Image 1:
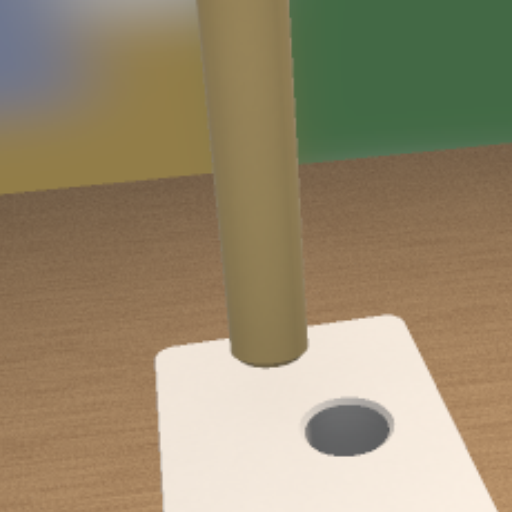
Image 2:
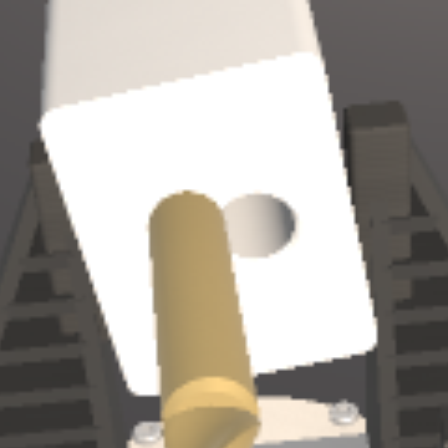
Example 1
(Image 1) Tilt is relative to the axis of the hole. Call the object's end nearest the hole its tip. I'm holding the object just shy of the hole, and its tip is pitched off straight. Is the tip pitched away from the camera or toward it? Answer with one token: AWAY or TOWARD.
TOWARD

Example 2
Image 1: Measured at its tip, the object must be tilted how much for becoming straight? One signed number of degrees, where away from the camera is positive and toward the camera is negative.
+10°

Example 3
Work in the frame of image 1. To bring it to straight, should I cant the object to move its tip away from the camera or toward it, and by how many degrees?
Tip away from the camera, 10°

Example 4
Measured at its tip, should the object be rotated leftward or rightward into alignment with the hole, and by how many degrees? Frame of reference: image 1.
Rightward, 2°

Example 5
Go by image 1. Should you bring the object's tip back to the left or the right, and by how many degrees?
The right, 2°

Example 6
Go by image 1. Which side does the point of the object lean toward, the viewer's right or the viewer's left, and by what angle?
The viewer's left, 2°

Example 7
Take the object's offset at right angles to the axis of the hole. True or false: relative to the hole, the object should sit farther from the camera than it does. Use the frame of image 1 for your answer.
False

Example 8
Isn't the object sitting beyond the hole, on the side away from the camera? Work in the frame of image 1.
Yes

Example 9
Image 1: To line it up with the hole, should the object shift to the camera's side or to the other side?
the camera's side

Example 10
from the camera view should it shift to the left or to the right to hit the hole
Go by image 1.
to the right

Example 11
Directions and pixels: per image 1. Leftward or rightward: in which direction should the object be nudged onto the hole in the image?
Rightward
